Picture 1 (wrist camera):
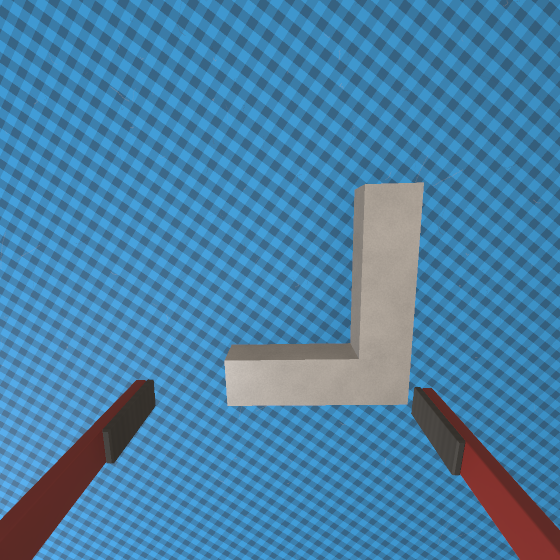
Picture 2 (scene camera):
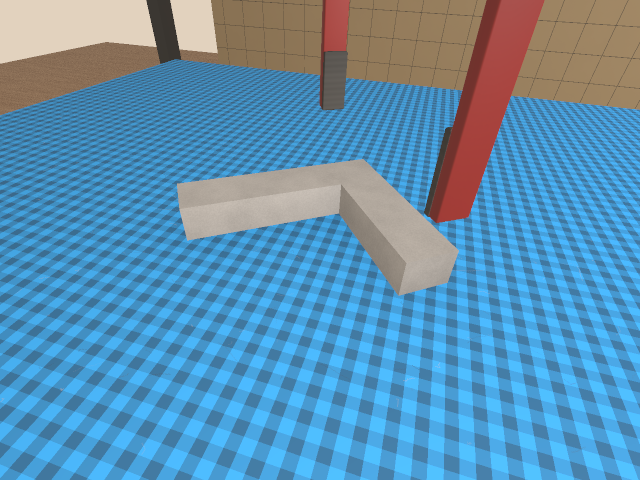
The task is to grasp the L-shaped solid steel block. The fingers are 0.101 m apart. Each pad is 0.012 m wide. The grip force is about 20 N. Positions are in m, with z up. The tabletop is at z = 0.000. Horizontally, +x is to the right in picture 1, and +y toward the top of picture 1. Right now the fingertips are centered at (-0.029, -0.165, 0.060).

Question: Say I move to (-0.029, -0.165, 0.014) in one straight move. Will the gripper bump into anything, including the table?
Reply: Yes.

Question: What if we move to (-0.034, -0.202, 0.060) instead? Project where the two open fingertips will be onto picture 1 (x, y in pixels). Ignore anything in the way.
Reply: (151, 470) and (391, 478)

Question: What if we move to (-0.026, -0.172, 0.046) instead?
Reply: (178, 387) and (404, 394)

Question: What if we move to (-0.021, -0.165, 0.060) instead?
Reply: (175, 392) and (433, 400)
